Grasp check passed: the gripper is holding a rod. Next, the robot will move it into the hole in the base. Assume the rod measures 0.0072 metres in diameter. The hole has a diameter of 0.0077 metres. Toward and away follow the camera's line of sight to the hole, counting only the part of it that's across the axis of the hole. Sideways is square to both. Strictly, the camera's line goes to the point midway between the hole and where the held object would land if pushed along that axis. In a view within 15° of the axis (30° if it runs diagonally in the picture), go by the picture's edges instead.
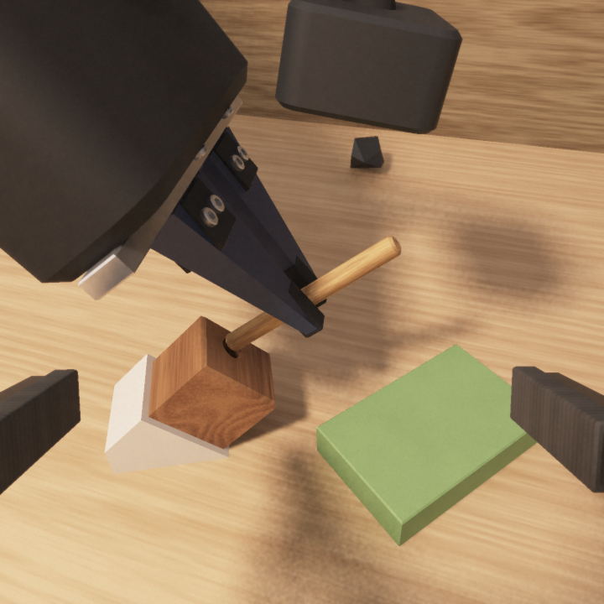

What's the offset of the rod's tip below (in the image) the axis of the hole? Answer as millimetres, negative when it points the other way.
-1.8
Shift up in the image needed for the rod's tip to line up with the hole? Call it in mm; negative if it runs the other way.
-1.8
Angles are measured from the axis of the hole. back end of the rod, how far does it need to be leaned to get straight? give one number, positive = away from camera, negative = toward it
+4°
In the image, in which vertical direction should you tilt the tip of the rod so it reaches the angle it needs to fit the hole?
Down
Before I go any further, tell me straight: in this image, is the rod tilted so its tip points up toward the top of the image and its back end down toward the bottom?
Yes
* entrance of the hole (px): (232, 348)
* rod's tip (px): (230, 343)
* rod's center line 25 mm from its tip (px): (281, 313)
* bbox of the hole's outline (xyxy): [224, 340, 240, 356]
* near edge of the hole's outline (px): (228, 352)
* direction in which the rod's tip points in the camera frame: [-0.77, 0.46, 0.44]
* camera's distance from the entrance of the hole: 21.8 cm
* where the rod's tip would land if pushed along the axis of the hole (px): (229, 344)
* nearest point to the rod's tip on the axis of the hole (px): (233, 347)
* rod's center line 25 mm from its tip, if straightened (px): (275, 303)
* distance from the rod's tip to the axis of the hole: 1.8 mm
